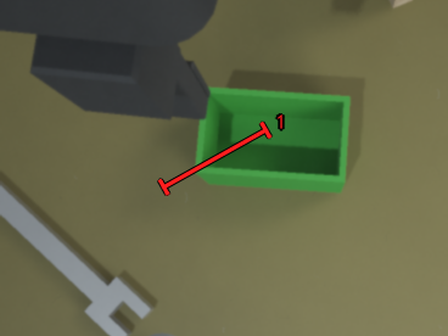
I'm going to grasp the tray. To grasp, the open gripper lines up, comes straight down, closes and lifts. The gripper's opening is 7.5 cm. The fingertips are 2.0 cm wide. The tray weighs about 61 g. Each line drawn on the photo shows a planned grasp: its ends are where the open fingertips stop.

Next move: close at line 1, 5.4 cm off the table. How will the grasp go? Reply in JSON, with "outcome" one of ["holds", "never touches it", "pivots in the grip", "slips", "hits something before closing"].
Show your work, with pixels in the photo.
Open fingertips: (163, 187) and (265, 130)
Way in: clear.
Between the pads: nothing. They close 0.9 cm short of it.
Answer: {"outcome": "never touches it"}
